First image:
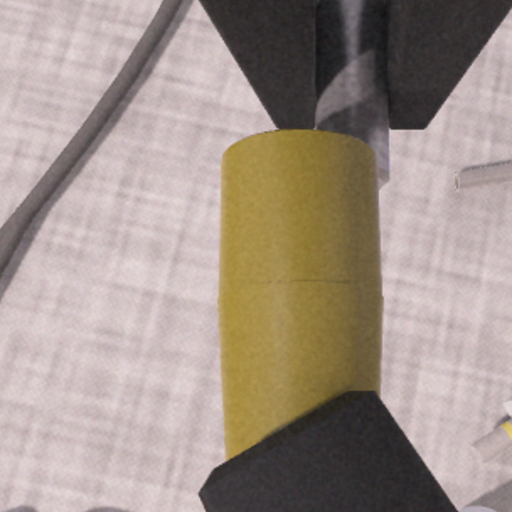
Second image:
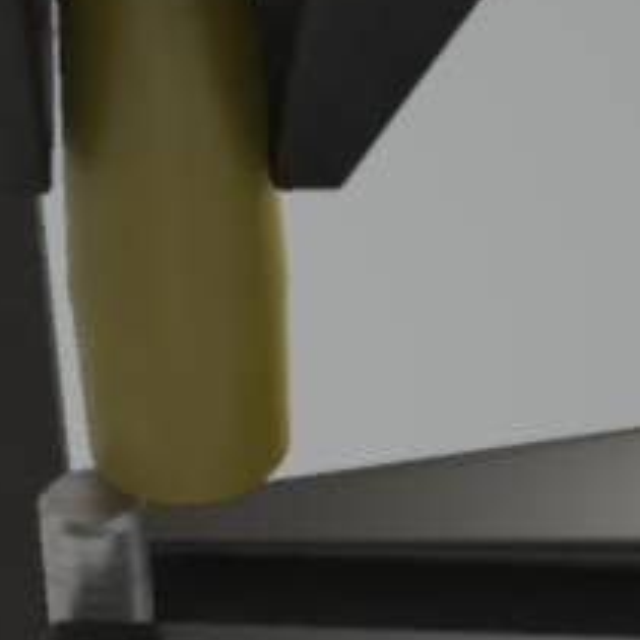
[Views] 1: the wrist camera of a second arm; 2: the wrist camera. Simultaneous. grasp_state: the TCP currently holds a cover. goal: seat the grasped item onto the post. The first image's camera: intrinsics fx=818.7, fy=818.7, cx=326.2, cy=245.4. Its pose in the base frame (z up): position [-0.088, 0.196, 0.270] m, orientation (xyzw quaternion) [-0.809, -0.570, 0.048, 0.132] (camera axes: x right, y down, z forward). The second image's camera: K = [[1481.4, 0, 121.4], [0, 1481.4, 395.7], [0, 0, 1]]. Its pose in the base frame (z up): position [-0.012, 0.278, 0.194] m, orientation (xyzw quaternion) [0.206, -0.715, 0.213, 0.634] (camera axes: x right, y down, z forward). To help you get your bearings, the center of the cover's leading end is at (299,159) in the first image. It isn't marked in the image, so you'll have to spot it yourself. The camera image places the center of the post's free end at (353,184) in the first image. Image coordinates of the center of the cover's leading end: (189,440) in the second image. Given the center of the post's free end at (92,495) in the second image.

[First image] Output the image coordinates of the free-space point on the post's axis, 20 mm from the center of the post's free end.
(354,349)

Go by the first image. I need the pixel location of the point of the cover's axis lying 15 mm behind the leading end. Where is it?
(300,292)

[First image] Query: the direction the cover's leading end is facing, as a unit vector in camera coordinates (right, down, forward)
[-0.02, -0.96, 0.28]

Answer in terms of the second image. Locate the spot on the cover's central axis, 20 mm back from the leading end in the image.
(174,236)

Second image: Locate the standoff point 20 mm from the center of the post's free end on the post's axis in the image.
(77,284)

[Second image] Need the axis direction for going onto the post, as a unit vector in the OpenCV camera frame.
[0.04, 0.82, 0.57]

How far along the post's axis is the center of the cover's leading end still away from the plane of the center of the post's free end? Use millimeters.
0.5 mm

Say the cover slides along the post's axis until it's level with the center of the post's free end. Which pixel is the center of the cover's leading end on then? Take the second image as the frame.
(189,445)

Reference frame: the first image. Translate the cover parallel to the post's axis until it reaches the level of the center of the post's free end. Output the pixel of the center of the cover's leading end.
(299,155)

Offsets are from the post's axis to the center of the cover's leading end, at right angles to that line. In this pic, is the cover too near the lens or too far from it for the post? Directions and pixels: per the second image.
Too far

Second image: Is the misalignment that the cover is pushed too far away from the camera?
Yes

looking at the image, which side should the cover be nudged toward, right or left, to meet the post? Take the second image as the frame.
left

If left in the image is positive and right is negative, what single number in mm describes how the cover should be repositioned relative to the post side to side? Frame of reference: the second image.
+8.3 mm

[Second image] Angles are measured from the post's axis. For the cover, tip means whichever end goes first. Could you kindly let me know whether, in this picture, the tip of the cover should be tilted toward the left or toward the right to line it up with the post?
The tip should be tilted toward the left.

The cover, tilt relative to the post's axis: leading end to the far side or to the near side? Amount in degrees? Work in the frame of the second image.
1 degree to the far side

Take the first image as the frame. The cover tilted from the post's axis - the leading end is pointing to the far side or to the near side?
Near side

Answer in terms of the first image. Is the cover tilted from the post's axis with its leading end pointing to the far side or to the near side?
Near side
